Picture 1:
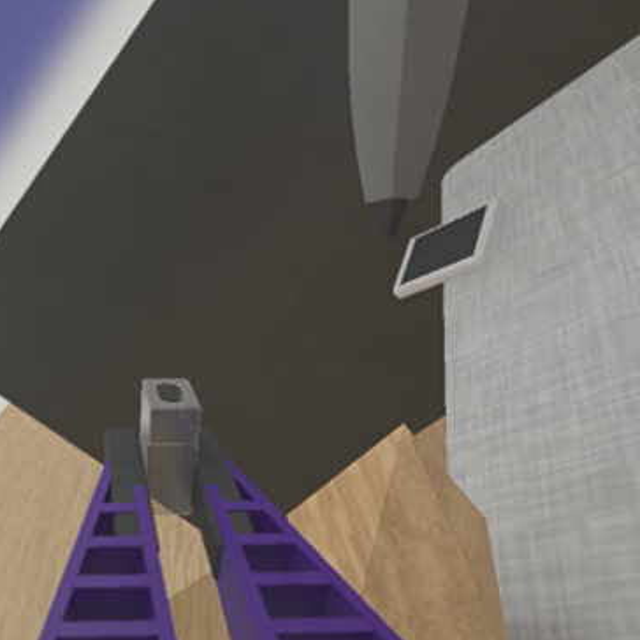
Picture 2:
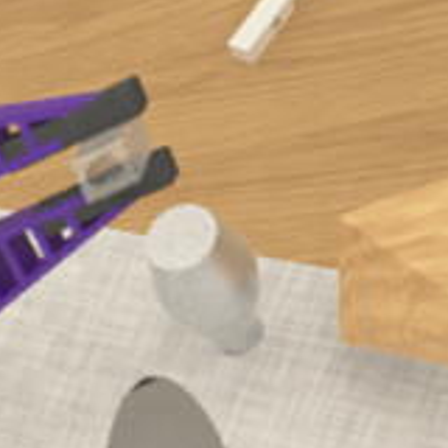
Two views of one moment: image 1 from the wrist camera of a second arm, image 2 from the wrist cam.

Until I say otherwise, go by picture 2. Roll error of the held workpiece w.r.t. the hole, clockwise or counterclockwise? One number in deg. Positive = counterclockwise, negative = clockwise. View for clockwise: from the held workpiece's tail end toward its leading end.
0
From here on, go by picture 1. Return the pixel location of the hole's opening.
(170, 392)
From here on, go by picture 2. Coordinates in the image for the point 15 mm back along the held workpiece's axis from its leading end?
(153, 413)
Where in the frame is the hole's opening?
(104, 172)
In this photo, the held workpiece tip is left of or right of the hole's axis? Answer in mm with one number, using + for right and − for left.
21.2
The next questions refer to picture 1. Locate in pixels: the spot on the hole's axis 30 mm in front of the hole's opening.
(180, 232)
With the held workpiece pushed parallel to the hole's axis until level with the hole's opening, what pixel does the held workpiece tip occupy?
(356, 396)
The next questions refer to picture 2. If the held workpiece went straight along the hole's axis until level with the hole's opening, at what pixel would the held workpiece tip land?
(160, 317)
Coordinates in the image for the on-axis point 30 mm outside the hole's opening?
(79, 224)
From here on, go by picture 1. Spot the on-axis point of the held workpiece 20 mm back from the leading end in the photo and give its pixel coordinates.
(396, 111)
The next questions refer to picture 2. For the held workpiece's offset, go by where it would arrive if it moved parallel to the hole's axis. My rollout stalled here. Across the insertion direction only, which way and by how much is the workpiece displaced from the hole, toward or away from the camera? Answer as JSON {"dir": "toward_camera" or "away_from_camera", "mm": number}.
{"dir": "away_from_camera", "mm": 26.6}
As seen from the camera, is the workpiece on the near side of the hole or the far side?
far
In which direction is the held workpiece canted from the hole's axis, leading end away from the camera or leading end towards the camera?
Away
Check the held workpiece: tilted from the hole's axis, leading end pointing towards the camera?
No
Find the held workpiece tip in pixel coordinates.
(145, 381)
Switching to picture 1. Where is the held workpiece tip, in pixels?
(387, 238)
